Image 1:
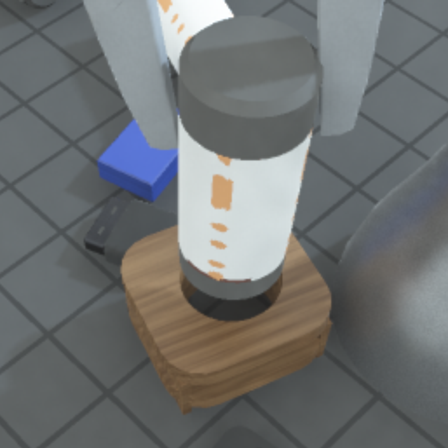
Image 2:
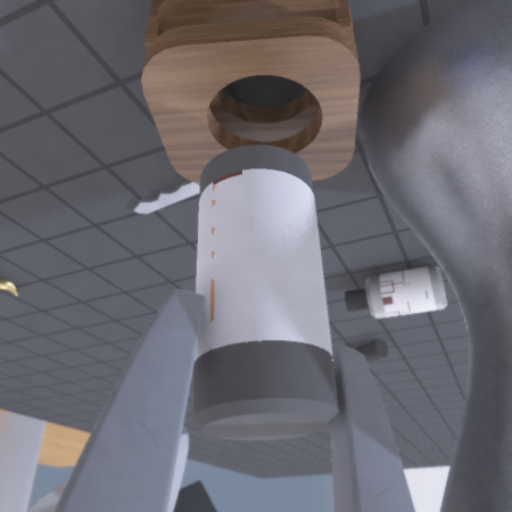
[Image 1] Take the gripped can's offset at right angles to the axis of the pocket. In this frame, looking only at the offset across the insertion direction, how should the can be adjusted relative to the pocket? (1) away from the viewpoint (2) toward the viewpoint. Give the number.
1

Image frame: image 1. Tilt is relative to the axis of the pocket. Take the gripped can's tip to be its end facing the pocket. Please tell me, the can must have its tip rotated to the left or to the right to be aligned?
To the right.
